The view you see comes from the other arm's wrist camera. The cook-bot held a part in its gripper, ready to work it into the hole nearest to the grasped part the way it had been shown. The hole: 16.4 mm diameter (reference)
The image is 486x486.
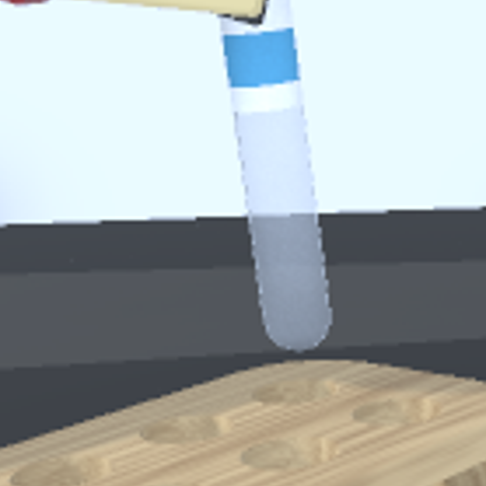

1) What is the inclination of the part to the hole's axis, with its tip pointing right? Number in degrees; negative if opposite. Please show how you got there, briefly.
Tip at (301, 348)
50 mm back along its center line: (264, 78)
If it were straight, that would be at (275, 76)
The difference has a component of 11.6 px left
At about 5.67 px/mm, that's 11.6 / 5.67 = 2.0 mm
Its top leans asin(2.0 / 50) = 2° that way, so its tip points right
=> 2

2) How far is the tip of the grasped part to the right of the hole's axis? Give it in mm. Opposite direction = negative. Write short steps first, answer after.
Tip at (301, 348), hole at (294, 391)
Gap along the axis ≈ 7.1 mm
Pushed straight in, it lands at (304, 385)
Its miss has a component of 10.7 px right
Scale that way ≈ 5.35 px/mm
Offset = 10.7 / 5.35 = 2.0 mm
=> 2.0
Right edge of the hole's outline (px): (338, 387)
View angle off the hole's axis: 75 degrees
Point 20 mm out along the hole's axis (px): (284, 286)
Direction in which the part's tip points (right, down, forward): [0.11, 0.94, 0.31]
